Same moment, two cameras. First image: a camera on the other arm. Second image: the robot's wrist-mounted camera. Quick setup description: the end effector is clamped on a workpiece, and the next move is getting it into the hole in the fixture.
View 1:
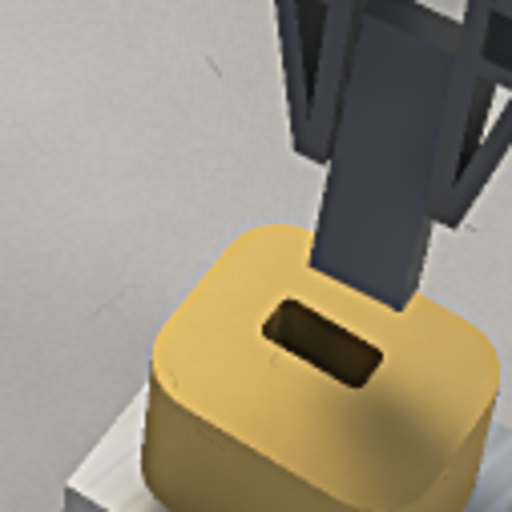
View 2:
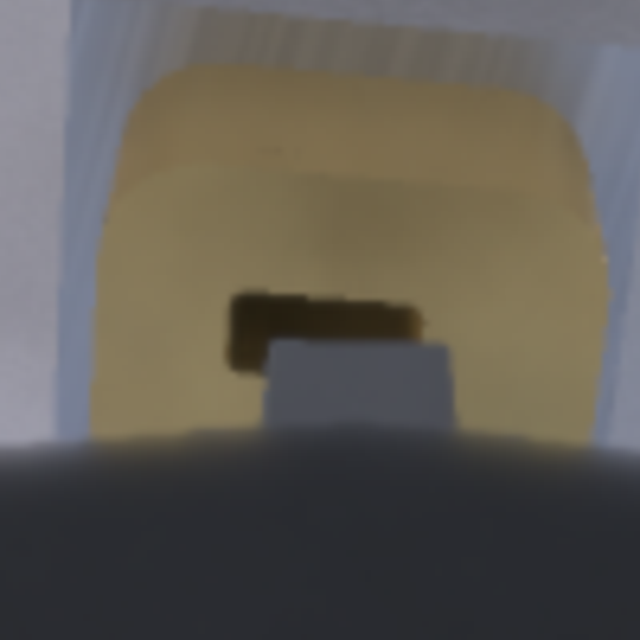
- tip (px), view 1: [363, 275]
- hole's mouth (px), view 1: [322, 343]
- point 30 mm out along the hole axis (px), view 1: [353, 164]
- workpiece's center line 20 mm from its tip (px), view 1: [394, 138]
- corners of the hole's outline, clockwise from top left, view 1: [286, 294], [388, 353], [358, 393], [256, 332]
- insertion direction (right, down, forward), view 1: [-0.11, 0.73, 0.67]
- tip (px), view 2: [359, 375]
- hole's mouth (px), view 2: [324, 339]
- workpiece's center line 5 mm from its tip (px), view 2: [359, 402]
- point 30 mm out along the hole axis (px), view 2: [318, 565]
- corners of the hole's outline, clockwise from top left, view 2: [229, 289], [426, 305], [418, 388], [223, 373]
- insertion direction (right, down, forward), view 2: [-0.09, -0.45, 0.89]
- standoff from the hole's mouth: 10.5 mm
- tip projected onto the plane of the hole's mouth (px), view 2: [359, 305]
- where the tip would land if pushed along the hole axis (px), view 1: [351, 336]

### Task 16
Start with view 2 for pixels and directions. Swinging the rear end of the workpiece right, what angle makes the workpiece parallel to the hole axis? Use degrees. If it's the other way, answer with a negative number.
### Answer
0

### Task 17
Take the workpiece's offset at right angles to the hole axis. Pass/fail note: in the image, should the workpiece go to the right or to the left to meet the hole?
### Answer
To the left

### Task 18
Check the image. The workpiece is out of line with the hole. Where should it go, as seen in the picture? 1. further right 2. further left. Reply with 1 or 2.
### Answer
2

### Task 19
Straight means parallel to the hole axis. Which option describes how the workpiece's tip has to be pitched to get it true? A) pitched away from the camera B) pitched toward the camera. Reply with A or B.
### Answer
B

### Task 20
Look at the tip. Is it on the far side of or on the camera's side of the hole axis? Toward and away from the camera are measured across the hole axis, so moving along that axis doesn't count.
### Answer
camera's side

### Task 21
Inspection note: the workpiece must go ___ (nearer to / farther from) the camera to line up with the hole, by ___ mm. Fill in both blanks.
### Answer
Farther from, 2.3 mm

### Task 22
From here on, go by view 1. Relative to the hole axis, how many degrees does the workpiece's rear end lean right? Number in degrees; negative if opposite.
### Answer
2

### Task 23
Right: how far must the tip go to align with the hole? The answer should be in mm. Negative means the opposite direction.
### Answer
-2.8

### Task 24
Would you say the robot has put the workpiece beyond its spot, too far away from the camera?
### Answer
Yes
